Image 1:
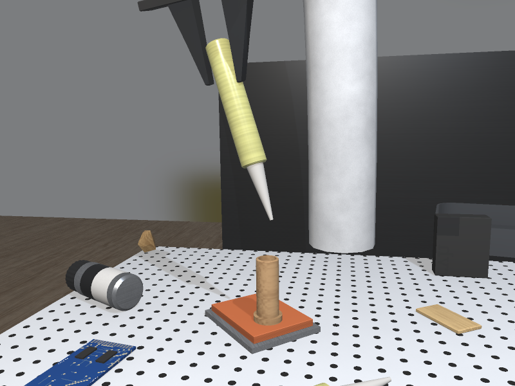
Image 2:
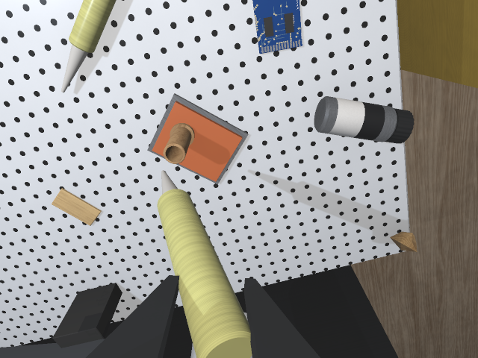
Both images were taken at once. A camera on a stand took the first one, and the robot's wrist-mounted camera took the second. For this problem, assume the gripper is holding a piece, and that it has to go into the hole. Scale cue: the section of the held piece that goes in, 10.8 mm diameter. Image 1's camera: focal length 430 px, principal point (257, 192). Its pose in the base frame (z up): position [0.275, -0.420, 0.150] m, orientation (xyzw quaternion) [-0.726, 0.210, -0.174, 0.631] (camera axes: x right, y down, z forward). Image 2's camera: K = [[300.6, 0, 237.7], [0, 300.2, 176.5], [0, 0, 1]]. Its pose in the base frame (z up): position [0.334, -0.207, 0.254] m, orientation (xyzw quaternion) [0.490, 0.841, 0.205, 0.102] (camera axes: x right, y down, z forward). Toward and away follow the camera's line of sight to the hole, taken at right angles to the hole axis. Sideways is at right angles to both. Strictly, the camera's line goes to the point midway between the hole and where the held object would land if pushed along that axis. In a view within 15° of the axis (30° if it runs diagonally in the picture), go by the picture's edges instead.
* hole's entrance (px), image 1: (267, 258)
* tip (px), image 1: (271, 219)
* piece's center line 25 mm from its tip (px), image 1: (259, 181)
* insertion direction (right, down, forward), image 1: [0.01, 0.99, 0.14]
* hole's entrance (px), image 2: (174, 154)
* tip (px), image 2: (163, 171)
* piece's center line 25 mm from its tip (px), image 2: (170, 192)
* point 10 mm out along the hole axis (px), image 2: (171, 160)
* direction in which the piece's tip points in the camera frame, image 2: [-0.36, -0.43, 0.83]
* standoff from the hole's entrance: 24.5 mm
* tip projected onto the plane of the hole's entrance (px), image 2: (170, 155)
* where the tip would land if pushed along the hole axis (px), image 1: (271, 258)
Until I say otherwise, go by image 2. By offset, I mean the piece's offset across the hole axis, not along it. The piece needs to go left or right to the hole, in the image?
Right
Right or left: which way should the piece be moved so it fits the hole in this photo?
right
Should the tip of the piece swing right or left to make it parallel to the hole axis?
right
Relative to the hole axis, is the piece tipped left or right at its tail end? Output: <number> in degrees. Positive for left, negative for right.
-18
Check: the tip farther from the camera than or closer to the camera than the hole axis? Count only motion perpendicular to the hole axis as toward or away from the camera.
farther
